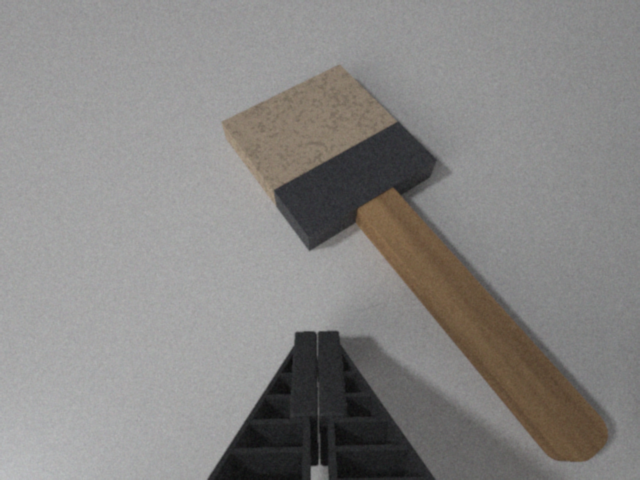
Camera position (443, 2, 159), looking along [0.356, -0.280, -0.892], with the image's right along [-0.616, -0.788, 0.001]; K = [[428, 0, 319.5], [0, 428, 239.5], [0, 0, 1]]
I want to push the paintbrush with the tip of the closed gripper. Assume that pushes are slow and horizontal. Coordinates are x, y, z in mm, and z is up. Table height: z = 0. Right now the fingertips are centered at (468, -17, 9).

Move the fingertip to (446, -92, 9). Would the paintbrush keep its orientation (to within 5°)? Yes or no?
No

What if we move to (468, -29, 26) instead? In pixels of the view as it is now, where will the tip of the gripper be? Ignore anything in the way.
(348, 317)

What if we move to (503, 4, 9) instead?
(213, 313)
